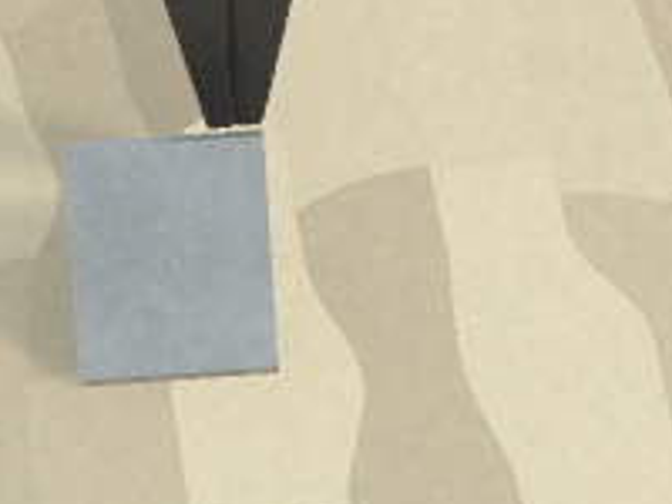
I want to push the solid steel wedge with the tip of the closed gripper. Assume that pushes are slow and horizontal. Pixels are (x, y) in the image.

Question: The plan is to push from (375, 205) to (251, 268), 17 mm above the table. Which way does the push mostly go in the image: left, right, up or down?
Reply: left

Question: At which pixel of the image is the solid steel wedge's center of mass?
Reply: (170, 254)

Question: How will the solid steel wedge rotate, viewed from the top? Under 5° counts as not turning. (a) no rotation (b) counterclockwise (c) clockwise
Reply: c
